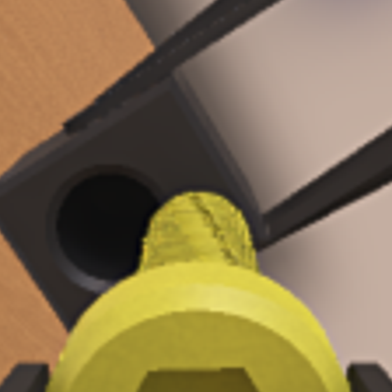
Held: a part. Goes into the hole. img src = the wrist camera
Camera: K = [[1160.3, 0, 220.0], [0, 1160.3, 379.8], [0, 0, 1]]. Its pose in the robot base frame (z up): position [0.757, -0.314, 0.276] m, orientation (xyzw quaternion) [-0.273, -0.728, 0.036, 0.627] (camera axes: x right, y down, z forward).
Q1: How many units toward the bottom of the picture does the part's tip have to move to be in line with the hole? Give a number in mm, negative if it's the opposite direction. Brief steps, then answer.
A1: Tip at (198, 242), hole at (110, 229)
Gap along the axis ≈ 2.5 mm
Pushed straight in, it lands at (198, 239)
Its miss has a component of 10.3 px toward the bottom of the picture
Scale that way ≈ 5.12 px/mm
Offset = 10.3 / 5.12 = 2.0 mm
So: -2.0
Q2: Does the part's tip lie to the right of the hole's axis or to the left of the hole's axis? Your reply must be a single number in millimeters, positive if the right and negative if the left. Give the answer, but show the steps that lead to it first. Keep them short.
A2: Tip at (198, 242), hole at (110, 229)
Gap along the axis ≈ 2.5 mm
Pushed straight in, it lands at (198, 239)
Its miss has a component of 87.4 px to the right
Scale that way ≈ 5.18 px/mm
Offset = 87.4 / 5.18 = 16.9 mm
So: 16.9
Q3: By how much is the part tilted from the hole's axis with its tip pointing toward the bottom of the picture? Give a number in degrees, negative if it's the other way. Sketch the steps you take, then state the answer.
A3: Tip at (198, 242)
50 mm back along its center line: (198, 298)
If it were straight, that would be at (203, 306)
The difference has a component of 8.3 px toward the top of the picture
At about 6.45 px/mm, that's 8.3 / 6.45 = 1.3 mm
Its rear end leans asin(1.3 / 50) = 1° that way, so its tip points toward the bottom of the picture
So: 1
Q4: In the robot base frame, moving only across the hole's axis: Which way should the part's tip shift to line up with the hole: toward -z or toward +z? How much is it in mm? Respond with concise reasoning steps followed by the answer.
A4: Move to the right ≈ -16.9 mm, along [-0.10, 0.44, 0.89]
Move toward the bottom of the picture ≈ -2.0 mm, along [0.05, 0.90, -0.44]
z: -16.9 × 0.89 + -2.0 × -0.44 = -14.2 mm
So: 14.2 mm -z
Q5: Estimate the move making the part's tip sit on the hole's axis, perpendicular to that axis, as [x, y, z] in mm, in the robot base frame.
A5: [1.5, -9.3, -14.2]
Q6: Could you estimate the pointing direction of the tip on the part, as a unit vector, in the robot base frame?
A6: [-0.99, 0.03, -0.11]
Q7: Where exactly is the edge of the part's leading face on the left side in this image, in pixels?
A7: (151, 242)
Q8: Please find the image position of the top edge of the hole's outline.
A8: (109, 174)
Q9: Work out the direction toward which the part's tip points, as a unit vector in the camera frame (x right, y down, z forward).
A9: [-0.02, -0.28, 0.96]
